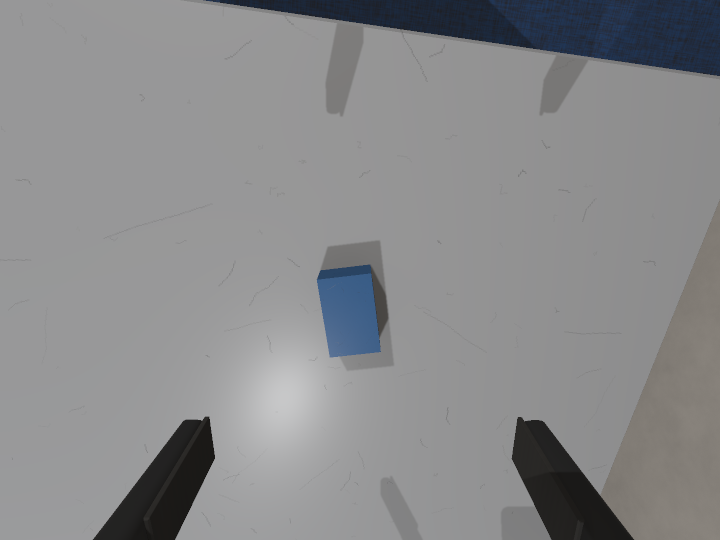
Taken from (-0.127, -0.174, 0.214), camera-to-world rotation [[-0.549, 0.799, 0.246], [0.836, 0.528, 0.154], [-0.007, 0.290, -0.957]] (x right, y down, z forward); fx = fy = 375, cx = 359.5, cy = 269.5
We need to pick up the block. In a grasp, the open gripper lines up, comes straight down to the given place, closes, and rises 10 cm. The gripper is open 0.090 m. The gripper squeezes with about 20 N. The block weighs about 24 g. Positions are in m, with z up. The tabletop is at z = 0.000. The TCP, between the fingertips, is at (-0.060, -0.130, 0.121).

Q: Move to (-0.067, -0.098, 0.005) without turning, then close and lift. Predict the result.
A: A finger hits the block on the way in.
